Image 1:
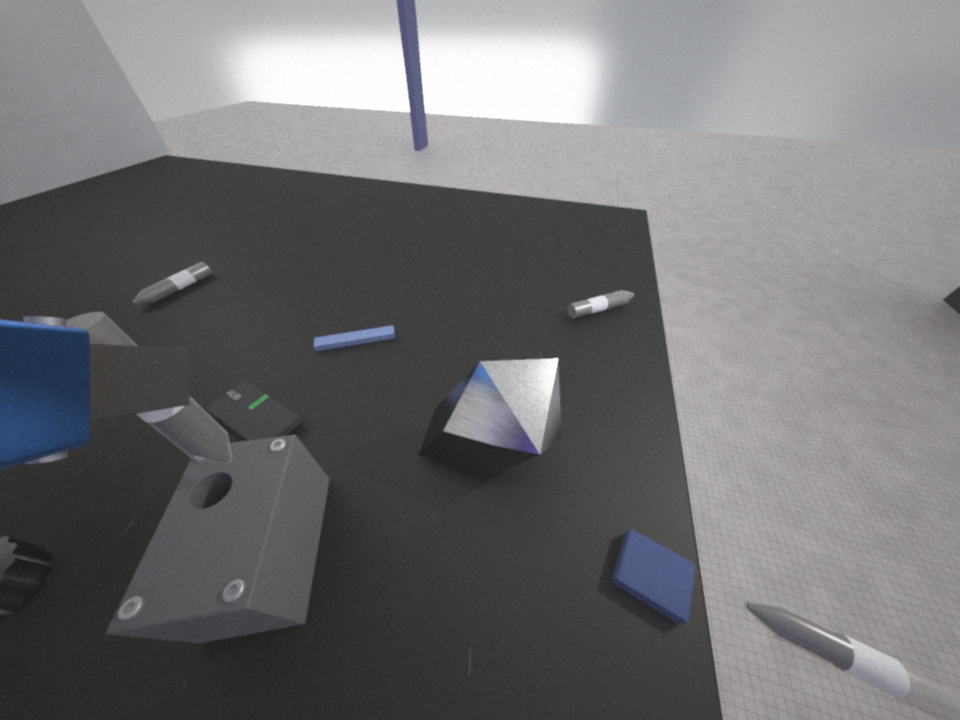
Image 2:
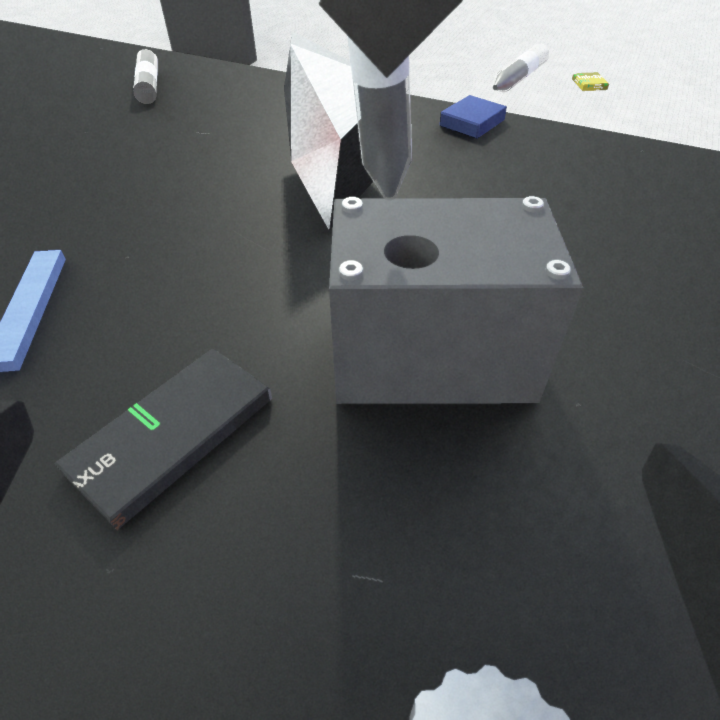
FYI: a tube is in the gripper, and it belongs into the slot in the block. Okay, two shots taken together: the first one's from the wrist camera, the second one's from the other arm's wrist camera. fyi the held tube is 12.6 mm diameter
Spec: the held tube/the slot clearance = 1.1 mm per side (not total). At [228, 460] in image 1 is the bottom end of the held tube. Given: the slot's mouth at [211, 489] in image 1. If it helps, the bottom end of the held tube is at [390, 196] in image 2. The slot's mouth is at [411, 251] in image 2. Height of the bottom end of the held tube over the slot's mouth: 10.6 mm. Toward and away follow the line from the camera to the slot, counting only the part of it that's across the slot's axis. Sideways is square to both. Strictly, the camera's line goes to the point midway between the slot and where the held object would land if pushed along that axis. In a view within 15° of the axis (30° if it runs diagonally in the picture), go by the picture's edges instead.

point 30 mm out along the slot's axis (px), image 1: [158, 453]
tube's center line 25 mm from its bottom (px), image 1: [183, 421]
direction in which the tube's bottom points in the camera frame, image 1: [0.10, 0.74, 0.66]
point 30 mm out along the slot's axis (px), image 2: [419, 144]
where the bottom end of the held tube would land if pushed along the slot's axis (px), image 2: [388, 230]
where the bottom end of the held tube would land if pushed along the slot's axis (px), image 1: [242, 472]

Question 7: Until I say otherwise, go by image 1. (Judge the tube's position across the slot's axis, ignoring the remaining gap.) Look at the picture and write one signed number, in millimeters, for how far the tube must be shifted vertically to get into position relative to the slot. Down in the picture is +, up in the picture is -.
+10 mm

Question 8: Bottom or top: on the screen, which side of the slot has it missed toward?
top

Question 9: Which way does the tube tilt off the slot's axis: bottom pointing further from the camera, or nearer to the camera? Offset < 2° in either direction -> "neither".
nearer

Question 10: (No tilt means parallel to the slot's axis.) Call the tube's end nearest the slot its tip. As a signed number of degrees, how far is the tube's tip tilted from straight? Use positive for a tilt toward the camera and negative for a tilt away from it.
+7.9°

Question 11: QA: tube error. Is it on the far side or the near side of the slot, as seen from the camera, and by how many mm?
Near side, 4 mm

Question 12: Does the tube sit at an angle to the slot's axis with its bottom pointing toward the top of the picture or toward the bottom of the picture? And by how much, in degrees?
1.3° down

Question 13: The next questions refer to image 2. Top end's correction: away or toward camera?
away

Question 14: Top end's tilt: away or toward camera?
toward

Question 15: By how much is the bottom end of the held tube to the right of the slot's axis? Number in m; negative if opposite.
-0.007

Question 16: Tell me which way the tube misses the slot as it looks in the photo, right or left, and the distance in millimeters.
Left, 7 millimeters
